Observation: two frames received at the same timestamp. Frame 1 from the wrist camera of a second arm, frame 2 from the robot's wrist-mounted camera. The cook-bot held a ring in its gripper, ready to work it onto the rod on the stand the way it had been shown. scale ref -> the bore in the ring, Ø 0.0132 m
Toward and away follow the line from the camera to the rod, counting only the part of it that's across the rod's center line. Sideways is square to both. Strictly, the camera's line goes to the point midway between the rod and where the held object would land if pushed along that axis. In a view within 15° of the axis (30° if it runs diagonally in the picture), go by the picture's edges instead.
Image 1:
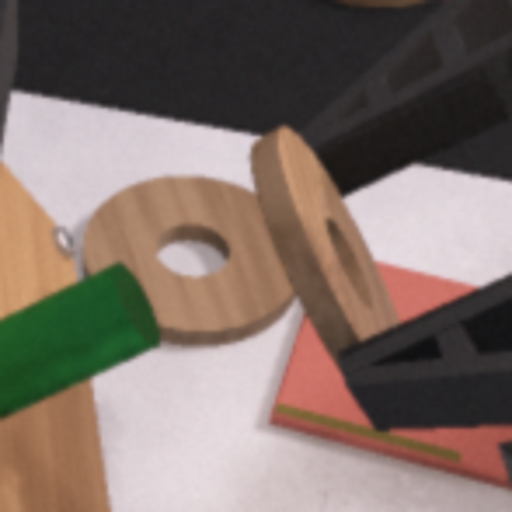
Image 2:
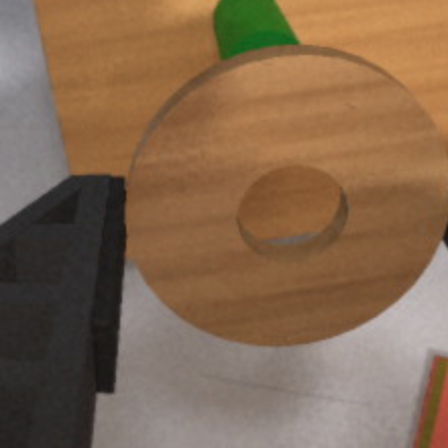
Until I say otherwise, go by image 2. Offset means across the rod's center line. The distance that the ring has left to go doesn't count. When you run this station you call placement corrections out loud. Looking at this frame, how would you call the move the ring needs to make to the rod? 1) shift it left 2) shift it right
2
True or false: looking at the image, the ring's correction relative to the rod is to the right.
True
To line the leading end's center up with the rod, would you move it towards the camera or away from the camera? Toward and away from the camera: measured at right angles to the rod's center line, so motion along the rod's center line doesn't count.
Towards
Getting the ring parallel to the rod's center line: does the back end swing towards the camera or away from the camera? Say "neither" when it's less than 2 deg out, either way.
neither
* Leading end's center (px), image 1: (320, 276)
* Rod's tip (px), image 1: (137, 304)
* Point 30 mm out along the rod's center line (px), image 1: (341, 208)
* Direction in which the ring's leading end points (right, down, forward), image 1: [-0.85, 0.44, 0.28]
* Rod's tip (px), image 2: (267, 71)
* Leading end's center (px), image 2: (287, 198)
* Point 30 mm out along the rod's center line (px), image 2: (301, 159)
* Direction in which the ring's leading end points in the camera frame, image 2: [0.00, -0.36, 0.93]
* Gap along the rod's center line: 22.6 mm
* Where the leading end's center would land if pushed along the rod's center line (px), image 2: (265, 127)
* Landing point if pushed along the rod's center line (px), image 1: (169, 346)
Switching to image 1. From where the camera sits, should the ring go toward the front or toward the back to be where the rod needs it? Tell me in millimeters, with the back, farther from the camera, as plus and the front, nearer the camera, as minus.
-5.4 mm
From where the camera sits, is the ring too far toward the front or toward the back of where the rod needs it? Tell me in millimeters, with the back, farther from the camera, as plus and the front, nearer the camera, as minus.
+5.4 mm
